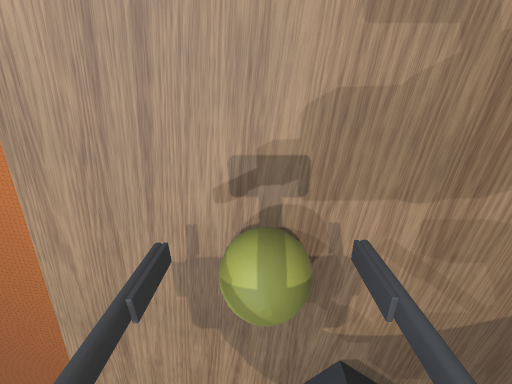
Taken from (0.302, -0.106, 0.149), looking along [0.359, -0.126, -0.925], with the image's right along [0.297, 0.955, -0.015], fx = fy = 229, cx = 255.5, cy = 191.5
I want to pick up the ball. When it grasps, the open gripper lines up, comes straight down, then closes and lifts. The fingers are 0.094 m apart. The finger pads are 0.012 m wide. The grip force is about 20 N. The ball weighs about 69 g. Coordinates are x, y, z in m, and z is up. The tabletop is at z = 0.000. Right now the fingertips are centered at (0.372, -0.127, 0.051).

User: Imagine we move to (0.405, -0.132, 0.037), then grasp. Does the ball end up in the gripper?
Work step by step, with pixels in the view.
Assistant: Open fingertips: (193, 280) and (342, 279)
Their height above the table: 0.037 m
Way in: clear.
The fingers overlap it by 0.023 m from their tips.
Width at the pads: 0.058 m
Once gripped, the pads press on it about 10° from head-on.
Weight: about 69 g
Center of mass: (265, 273), 0.001 m horizontally from the middle of where it's gripped
The pads can hold that.
Answer: Yes.
